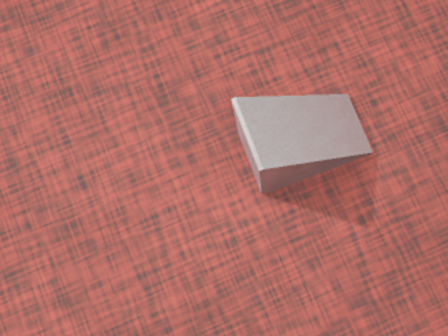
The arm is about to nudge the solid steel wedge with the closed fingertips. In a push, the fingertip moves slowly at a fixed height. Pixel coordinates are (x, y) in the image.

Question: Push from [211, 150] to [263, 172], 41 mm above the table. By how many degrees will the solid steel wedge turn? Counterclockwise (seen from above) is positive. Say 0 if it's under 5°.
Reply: 24

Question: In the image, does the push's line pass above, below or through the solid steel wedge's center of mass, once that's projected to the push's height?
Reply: Below it

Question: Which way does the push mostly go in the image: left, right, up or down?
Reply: right
